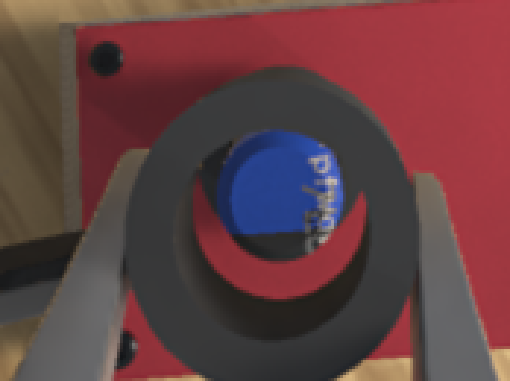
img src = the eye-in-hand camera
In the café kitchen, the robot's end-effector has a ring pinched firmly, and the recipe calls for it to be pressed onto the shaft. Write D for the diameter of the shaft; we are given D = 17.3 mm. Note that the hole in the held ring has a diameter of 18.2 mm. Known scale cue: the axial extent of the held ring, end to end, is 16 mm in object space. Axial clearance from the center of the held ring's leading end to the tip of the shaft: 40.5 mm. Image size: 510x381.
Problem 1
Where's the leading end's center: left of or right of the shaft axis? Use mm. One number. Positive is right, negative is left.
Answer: 0.6
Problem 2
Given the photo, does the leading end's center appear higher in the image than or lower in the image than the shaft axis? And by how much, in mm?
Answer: 6.5 mm higher
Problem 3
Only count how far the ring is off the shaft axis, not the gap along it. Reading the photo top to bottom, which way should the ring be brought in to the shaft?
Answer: Toward the bottom
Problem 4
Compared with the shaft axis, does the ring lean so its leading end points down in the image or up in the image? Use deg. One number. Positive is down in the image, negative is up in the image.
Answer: 1.5
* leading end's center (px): [279, 204]
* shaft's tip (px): [279, 198]
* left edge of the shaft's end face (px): [230, 198]
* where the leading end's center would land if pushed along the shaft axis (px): [283, 148]
